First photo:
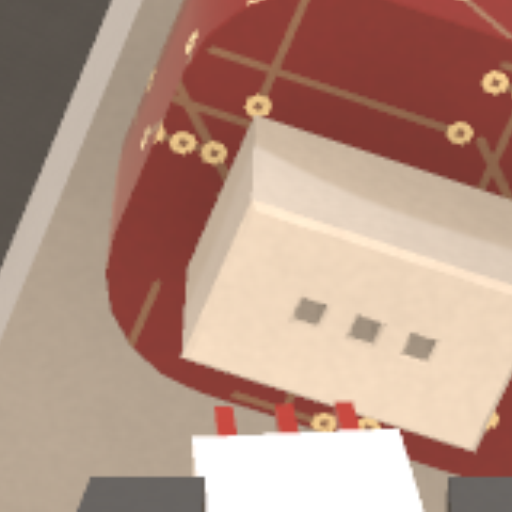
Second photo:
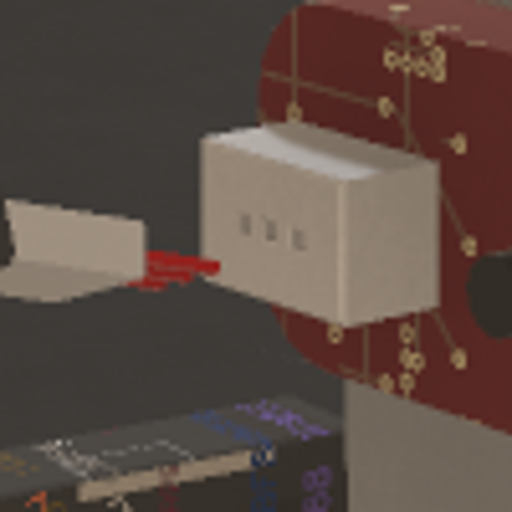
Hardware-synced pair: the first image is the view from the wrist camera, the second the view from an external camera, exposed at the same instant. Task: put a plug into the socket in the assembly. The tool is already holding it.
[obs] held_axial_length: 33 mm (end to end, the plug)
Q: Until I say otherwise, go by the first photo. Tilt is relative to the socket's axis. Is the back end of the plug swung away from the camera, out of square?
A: No
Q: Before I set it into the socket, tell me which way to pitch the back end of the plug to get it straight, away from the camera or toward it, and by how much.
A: Away from the camera by 16°
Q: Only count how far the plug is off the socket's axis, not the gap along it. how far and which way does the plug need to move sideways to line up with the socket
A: 4.8 mm right
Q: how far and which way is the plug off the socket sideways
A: 4.8 mm left
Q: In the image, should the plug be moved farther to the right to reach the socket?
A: Yes
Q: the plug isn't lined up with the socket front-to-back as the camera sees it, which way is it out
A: back, away from the camera
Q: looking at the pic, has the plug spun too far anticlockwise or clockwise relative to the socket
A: anticlockwise
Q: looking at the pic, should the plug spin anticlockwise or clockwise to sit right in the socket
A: clockwise
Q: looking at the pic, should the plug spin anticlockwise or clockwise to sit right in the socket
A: clockwise
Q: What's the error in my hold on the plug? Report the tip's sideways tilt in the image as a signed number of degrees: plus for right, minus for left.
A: -5°
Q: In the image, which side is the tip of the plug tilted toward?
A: Left
